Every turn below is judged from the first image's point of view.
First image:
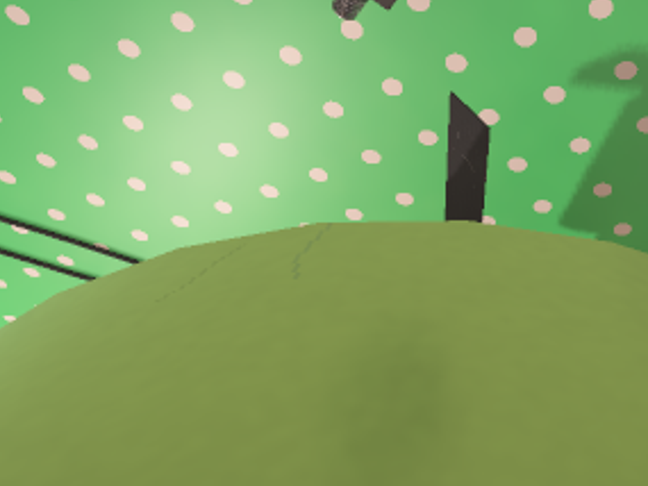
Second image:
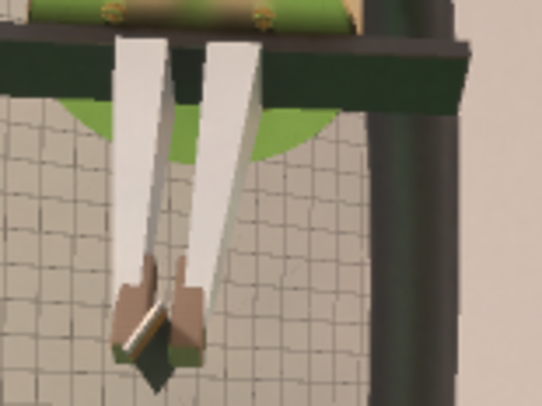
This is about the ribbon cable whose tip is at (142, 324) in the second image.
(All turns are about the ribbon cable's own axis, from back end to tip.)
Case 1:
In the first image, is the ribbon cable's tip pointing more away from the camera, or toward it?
away
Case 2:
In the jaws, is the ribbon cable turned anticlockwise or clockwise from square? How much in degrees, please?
anticlockwise, 32 degrees
